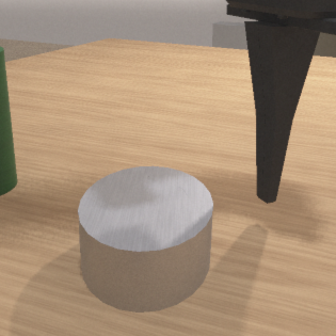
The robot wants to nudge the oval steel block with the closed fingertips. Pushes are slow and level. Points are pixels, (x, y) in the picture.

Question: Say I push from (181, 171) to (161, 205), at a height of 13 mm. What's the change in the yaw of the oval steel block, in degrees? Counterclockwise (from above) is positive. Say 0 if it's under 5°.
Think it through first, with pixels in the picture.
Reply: In the picture, it goes mostly down.
The center of mass is at (146, 228).
The push's line passes through the center of mass.
Pushing down, through the center of mass, slides it with almost no turn.
Answer: 0
